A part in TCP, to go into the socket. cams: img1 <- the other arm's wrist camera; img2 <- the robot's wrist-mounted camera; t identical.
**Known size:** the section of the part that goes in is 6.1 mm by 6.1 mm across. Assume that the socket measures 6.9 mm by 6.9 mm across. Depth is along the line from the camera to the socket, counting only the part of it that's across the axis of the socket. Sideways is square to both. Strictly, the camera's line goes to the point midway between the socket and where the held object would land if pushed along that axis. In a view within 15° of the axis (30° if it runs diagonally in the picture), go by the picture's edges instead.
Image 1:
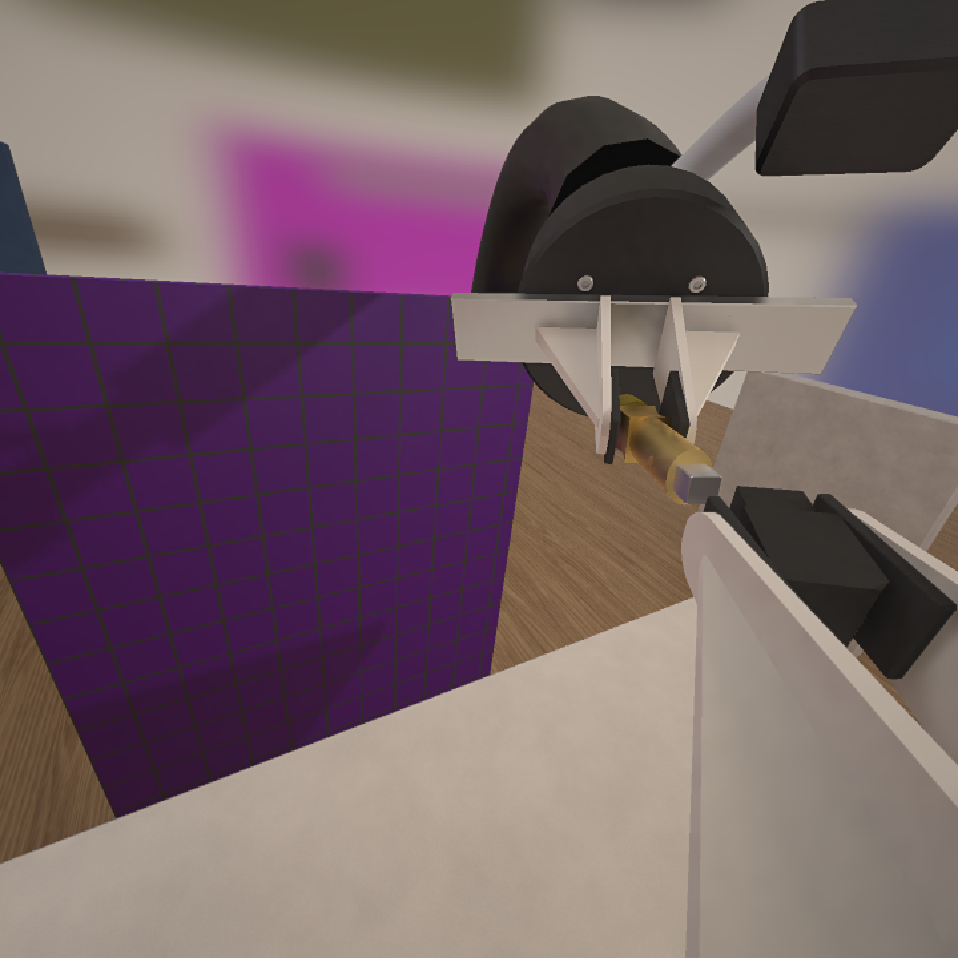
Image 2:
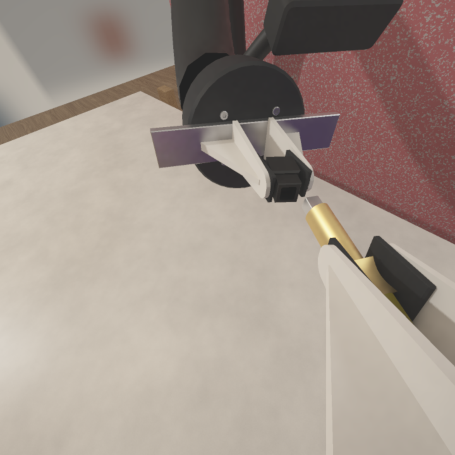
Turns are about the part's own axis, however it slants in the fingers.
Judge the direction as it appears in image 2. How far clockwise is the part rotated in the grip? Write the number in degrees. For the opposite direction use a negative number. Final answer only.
+1

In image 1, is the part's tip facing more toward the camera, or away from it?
Toward

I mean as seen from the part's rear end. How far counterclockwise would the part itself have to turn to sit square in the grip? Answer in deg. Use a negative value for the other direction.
+1
